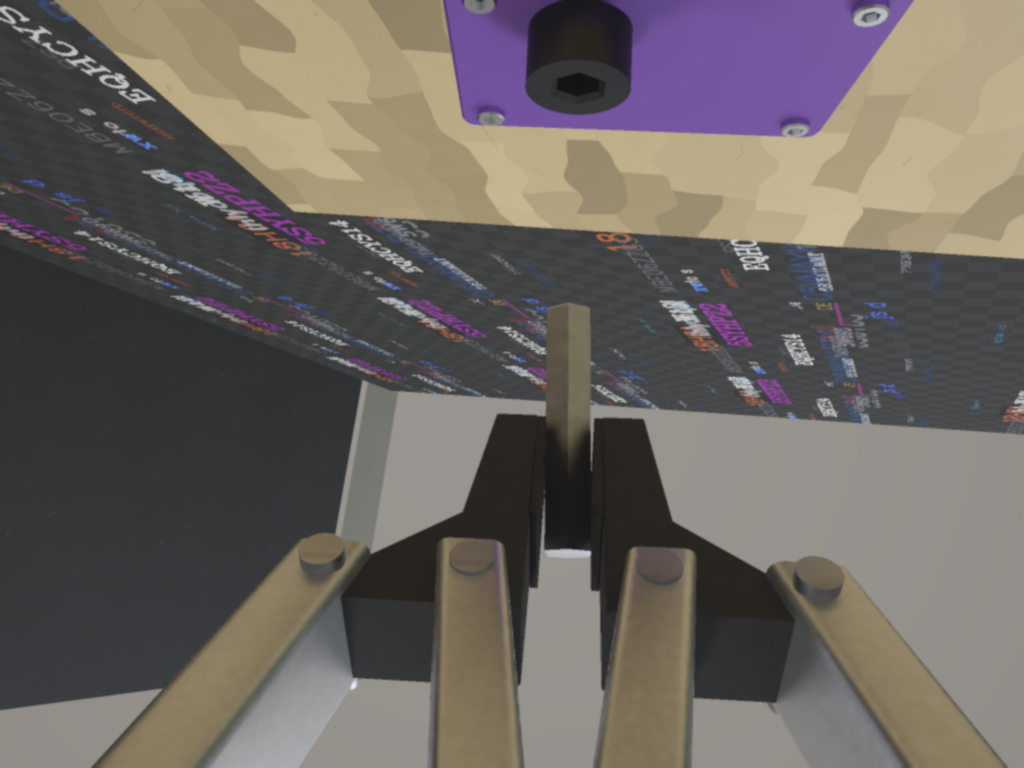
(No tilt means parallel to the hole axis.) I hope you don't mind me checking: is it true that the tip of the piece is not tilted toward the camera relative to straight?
Yes
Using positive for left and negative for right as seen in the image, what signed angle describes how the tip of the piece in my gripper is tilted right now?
2°
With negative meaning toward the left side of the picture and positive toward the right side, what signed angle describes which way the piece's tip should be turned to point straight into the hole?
+2°
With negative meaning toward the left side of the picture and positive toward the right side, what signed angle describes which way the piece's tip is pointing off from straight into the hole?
-2°
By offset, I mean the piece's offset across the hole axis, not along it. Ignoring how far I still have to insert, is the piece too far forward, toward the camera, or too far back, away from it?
It's too far back.
